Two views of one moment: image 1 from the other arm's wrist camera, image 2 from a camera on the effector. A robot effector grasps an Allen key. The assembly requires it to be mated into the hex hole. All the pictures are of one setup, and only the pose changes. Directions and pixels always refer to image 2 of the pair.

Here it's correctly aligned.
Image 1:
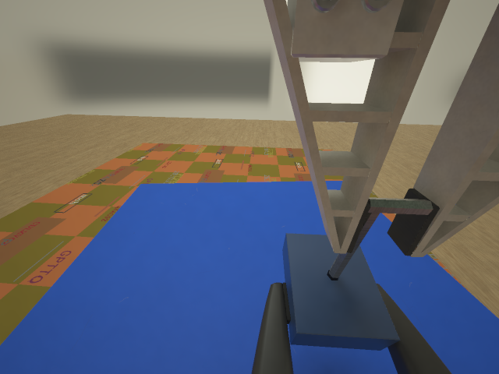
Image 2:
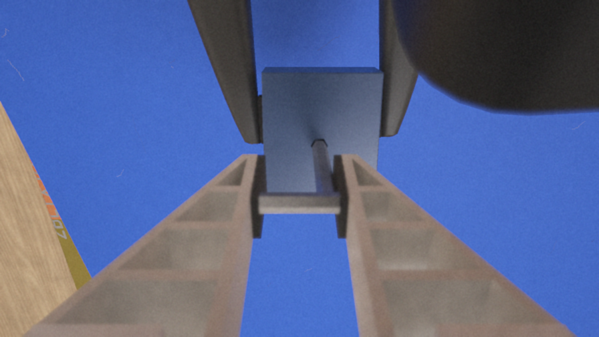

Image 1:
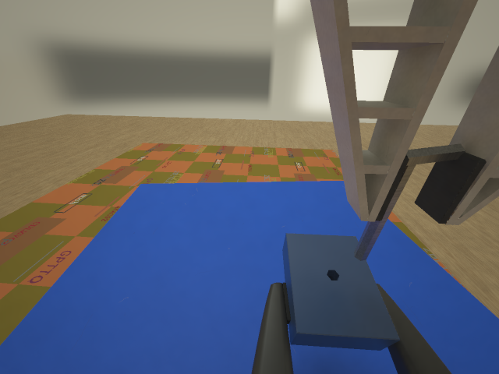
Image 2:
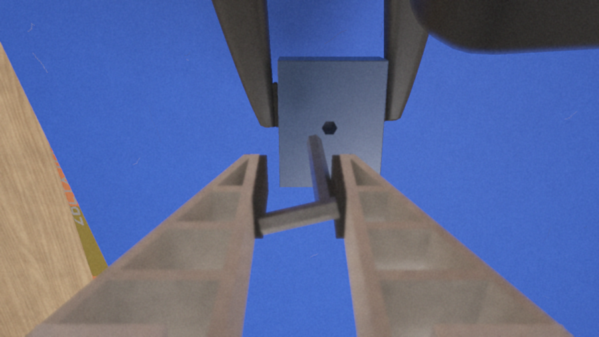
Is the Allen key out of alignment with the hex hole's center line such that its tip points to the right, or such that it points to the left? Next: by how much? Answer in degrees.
left, 2°
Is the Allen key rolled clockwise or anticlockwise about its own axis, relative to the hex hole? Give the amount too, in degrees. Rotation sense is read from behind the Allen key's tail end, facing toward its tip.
anticlockwise, 14°
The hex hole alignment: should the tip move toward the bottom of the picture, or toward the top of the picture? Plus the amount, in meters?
0.000 m
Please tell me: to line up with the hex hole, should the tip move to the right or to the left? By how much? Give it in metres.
right, 0.006 m
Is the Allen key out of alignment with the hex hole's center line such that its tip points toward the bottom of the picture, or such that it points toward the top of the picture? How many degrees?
up, 5°
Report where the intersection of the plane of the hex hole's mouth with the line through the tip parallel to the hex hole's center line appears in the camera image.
[312, 128]

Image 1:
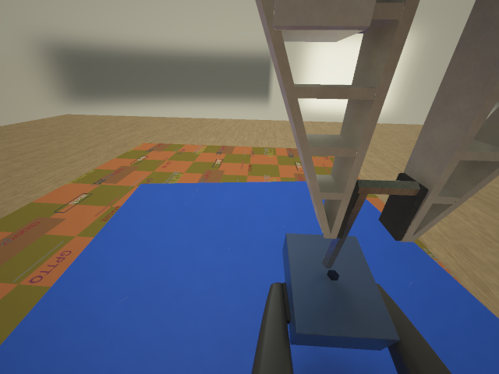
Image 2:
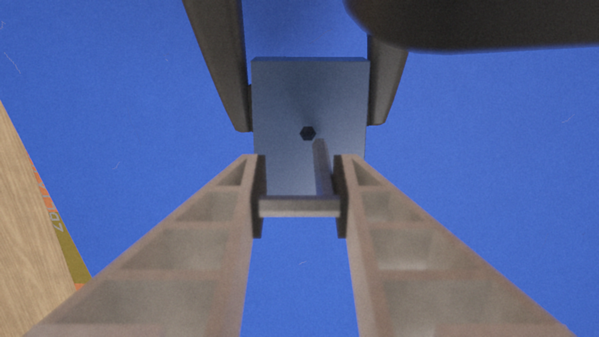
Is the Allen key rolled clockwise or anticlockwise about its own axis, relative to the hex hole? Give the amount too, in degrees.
0°
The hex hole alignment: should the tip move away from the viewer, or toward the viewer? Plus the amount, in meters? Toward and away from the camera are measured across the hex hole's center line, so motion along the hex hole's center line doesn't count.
toward, 0.002 m
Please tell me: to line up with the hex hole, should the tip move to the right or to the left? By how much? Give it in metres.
left, 0.003 m
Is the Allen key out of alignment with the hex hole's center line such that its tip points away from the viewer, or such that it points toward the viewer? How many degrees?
toward, 2°
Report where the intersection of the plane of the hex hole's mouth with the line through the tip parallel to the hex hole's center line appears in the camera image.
[318, 139]

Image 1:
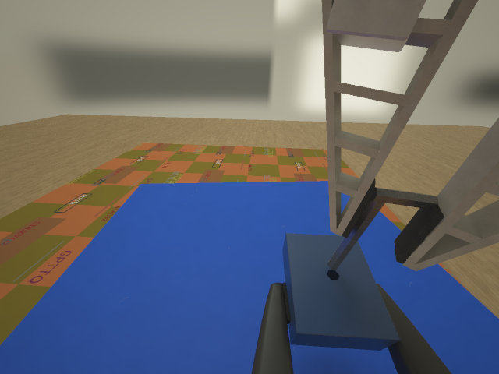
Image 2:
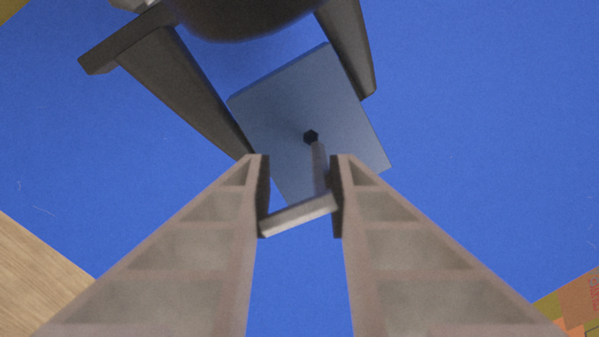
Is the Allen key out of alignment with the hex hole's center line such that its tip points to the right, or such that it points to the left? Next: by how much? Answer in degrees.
right, 3°
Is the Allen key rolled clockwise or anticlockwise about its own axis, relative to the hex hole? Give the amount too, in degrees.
clockwise, 5°
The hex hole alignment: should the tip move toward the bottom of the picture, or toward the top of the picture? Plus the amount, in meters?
up, 0.002 m
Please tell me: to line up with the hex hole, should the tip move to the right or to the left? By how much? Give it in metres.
left, 0.002 m
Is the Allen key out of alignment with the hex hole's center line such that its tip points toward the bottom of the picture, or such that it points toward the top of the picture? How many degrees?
up, 2°
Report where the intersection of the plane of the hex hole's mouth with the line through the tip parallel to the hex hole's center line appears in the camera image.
[316, 144]
